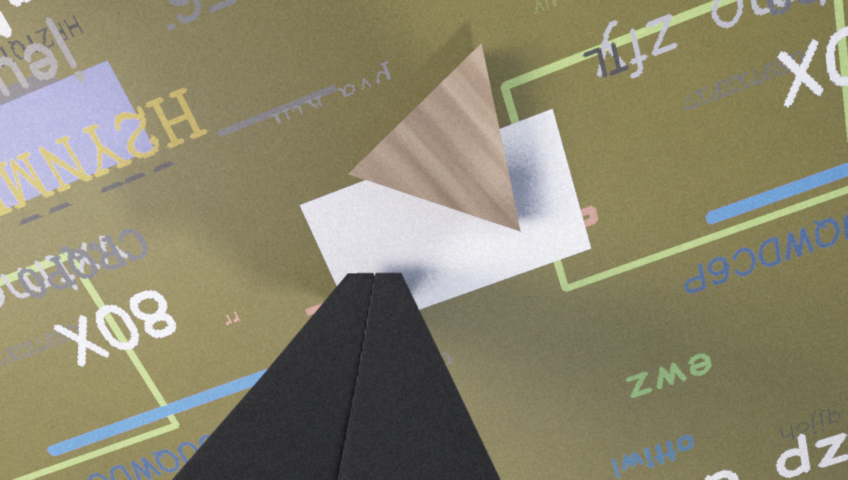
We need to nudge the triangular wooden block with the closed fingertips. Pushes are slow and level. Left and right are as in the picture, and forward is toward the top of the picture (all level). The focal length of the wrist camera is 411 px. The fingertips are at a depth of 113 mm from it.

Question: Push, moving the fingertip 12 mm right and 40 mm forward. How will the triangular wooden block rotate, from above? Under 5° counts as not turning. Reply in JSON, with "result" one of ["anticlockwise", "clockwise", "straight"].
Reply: {"result": "clockwise"}

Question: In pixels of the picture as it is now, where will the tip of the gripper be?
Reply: [419, 146]
